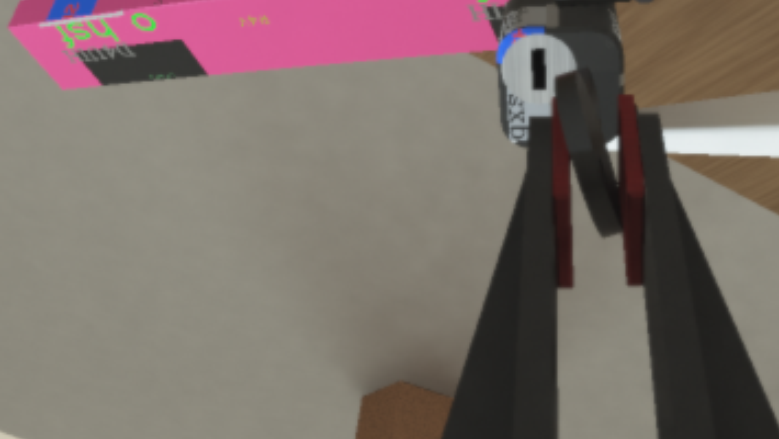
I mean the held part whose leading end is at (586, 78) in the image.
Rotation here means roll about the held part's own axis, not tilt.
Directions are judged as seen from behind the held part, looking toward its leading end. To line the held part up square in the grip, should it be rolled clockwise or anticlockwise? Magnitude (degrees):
clockwise, 16 degrees
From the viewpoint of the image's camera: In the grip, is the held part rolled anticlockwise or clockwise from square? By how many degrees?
anticlockwise, 16 degrees
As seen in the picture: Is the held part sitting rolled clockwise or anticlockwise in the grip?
anticlockwise
